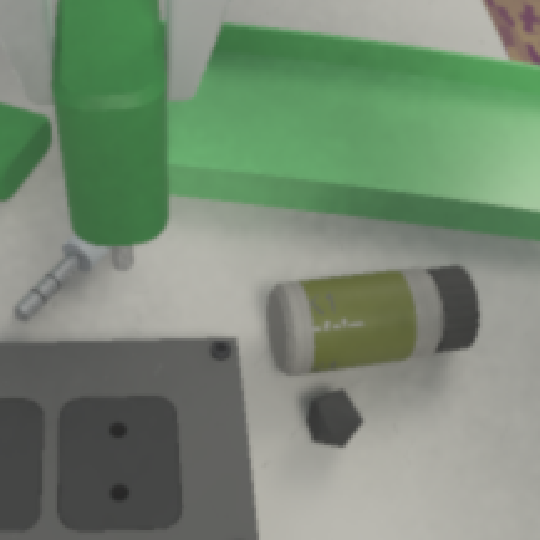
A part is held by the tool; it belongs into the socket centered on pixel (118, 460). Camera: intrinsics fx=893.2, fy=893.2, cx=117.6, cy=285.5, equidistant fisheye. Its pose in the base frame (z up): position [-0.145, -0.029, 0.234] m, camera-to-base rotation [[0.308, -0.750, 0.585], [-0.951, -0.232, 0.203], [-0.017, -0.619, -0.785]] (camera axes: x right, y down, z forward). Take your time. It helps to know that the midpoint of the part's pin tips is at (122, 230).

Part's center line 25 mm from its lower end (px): (115, 143)
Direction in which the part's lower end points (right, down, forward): [0.05, 0.62, 0.78]
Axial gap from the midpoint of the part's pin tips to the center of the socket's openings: 74.0 mm
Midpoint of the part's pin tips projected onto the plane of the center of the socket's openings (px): (125, 408)

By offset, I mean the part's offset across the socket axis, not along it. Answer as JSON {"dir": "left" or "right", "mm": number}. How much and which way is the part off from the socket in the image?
{"dir": "right", "mm": 2.3}

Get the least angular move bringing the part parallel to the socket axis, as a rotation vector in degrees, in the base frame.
[2, 1, 0]

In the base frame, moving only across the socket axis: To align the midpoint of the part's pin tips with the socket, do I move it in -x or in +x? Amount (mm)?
16.3 mm -x

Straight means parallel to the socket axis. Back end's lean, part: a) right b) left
b

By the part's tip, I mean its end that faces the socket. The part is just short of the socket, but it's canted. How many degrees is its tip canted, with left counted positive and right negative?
-2°

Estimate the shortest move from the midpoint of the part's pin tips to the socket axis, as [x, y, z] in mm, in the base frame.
[-16.3, -3.2, 0.0]

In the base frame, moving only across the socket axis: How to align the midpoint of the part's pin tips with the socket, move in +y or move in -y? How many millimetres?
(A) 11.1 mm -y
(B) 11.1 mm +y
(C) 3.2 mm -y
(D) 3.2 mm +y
C

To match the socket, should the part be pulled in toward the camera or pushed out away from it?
Pulled in

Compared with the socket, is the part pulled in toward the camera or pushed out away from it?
Pushed out

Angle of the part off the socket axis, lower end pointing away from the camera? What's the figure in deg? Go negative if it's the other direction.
0

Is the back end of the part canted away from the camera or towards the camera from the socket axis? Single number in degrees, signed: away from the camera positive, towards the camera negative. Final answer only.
0
